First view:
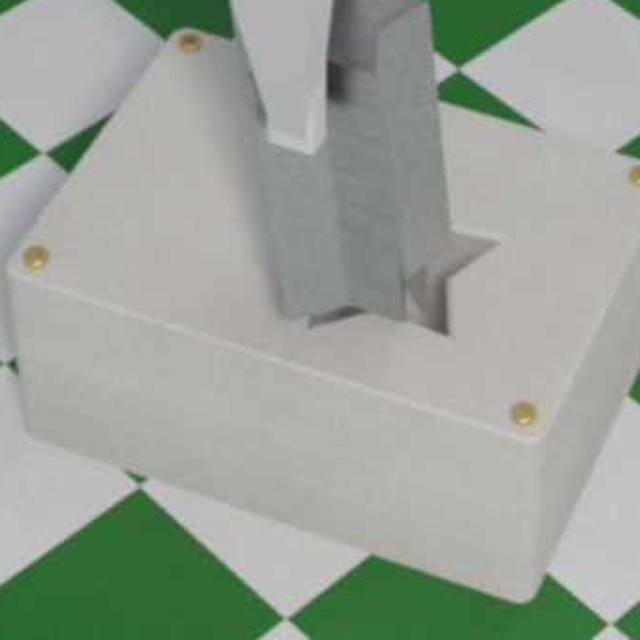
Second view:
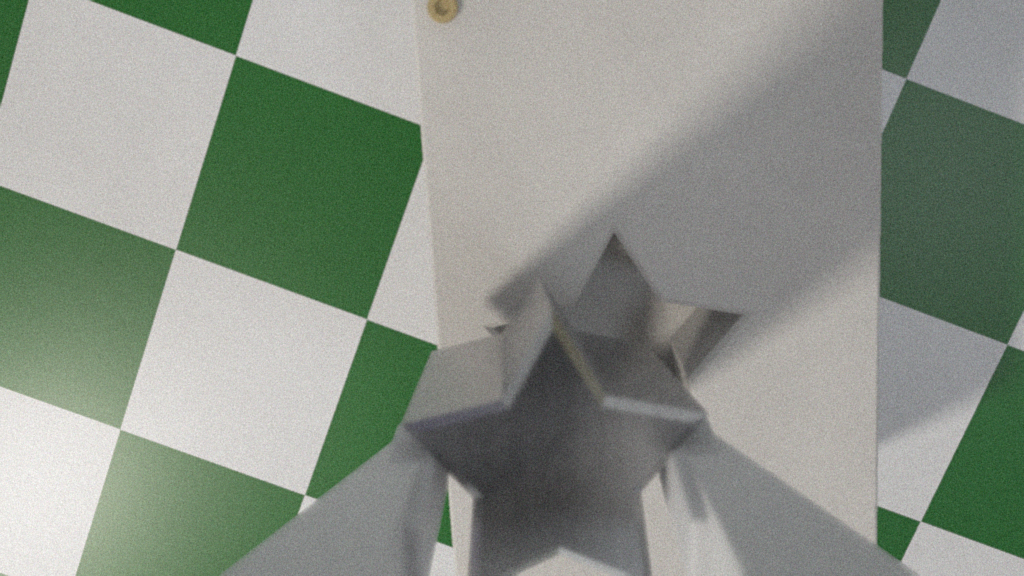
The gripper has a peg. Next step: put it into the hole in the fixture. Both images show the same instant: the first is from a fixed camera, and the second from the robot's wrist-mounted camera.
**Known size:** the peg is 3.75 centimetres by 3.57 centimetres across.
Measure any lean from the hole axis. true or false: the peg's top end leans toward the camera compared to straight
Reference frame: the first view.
false

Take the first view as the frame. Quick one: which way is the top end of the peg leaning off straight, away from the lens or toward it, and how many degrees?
Away from the lens, 5°

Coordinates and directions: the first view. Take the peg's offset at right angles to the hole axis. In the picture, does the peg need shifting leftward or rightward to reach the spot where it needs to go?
It needs shifting rightward.

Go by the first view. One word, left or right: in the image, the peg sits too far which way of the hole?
left

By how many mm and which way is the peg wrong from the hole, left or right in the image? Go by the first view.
6.0 mm left

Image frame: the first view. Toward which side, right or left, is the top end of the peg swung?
left

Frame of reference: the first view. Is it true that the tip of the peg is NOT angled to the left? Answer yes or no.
yes

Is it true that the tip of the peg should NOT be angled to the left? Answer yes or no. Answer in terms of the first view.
no

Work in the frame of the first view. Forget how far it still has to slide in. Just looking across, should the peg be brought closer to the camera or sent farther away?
farther away
